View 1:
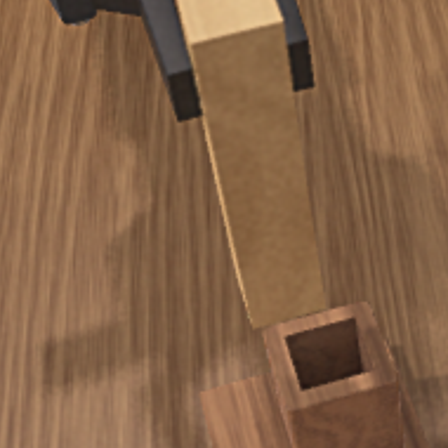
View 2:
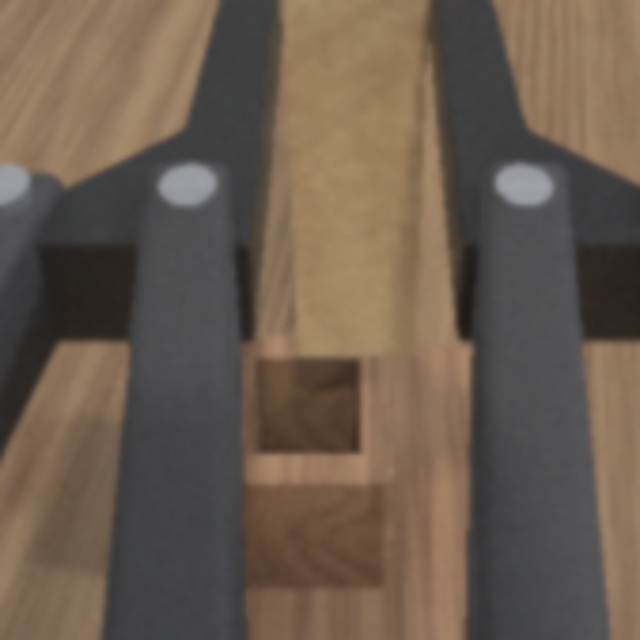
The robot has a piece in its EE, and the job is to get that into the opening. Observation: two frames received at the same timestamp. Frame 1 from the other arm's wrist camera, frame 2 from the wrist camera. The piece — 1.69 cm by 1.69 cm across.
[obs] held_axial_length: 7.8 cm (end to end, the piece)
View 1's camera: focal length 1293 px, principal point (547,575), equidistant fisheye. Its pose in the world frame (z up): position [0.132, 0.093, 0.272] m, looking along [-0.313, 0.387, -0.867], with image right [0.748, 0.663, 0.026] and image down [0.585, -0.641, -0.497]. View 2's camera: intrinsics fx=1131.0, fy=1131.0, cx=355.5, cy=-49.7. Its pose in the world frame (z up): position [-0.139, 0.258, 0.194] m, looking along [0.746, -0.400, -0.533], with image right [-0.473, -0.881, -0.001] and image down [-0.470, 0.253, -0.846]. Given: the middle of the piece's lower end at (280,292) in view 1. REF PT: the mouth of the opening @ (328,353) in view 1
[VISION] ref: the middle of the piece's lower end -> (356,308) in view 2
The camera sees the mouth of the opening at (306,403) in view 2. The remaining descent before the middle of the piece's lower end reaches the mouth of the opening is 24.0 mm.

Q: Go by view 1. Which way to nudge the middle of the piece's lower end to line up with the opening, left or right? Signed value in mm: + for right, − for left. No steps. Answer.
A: +8

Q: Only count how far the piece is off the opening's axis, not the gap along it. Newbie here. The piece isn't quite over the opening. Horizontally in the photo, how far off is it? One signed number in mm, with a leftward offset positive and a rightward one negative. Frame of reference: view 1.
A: +8 mm

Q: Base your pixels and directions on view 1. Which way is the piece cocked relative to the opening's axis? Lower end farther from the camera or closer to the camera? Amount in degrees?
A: 0°

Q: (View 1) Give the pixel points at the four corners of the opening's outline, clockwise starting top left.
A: (283,336), (354,316), (374,370), (301,391)

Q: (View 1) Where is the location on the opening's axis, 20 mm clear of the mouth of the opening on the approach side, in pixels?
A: (319,297)

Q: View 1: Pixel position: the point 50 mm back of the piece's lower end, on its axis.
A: (248,123)

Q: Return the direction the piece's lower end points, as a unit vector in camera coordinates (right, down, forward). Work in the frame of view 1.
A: [-0.03, 0.50, 0.87]

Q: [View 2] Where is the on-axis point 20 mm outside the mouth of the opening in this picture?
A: (303,321)

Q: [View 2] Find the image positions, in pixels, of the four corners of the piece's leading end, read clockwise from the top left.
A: (302,265), (410,264), (415,355), (298,355)

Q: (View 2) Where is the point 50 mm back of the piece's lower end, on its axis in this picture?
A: (356,41)

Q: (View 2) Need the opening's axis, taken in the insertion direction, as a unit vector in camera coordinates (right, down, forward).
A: [0.00, 0.85, 0.53]

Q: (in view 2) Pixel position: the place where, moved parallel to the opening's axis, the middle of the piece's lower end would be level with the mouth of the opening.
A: (356,408)

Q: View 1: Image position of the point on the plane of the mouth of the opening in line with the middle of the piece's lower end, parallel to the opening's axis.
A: (294,359)
